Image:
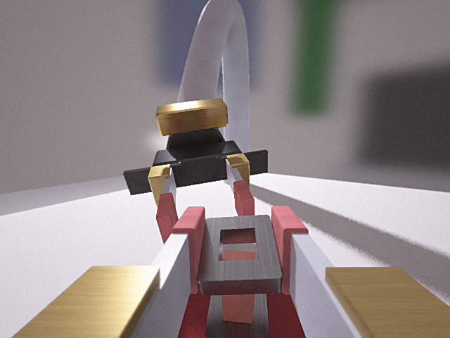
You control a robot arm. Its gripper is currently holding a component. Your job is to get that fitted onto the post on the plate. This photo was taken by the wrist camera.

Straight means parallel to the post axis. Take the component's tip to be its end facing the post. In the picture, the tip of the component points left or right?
right
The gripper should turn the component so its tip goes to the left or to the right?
So the tip goes to the left.
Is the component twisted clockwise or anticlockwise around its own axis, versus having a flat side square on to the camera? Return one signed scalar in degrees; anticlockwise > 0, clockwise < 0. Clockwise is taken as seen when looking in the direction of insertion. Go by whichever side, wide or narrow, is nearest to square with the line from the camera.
-4
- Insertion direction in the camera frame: [0.01, 0.87, 0.48]
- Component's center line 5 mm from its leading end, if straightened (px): (239, 250)
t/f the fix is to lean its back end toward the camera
false
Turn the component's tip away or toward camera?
toward
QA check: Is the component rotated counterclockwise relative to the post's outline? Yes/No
Yes
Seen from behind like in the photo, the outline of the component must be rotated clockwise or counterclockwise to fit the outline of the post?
clockwise
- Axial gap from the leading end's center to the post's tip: 4.0 mm
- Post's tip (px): (239, 264)
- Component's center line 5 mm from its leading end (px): (238, 250)
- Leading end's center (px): (239, 258)
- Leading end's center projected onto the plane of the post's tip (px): (239, 264)
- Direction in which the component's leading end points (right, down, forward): [0.10, 0.84, 0.53]
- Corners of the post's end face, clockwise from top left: (224, 249), (255, 251), (256, 282), (220, 278)
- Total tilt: 6°
